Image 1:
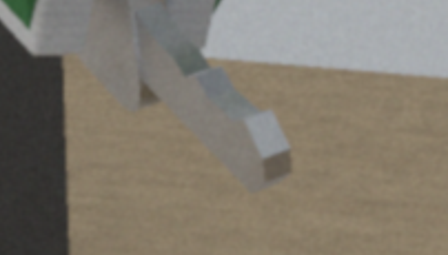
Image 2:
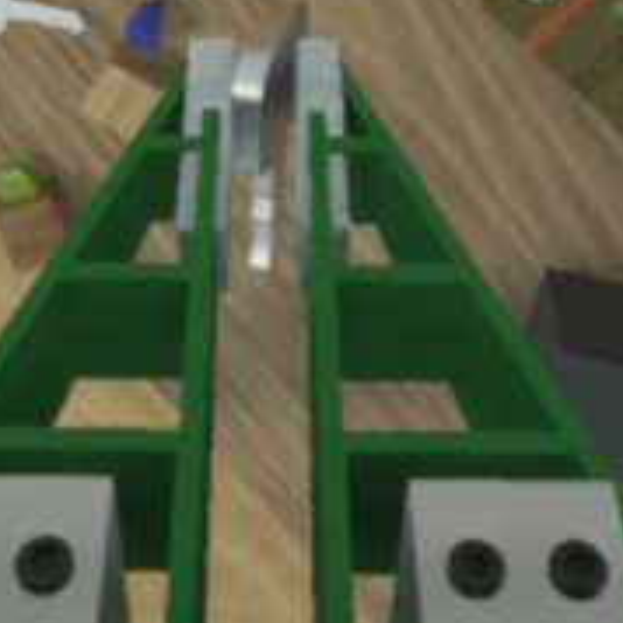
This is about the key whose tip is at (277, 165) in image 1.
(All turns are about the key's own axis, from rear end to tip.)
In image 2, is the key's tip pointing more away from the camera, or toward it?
Away

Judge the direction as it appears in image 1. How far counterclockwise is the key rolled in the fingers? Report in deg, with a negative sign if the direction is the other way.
19

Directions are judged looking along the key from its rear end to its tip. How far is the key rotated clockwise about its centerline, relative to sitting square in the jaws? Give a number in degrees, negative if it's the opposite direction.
19

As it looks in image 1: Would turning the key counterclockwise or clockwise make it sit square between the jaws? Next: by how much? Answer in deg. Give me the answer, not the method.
19° clockwise
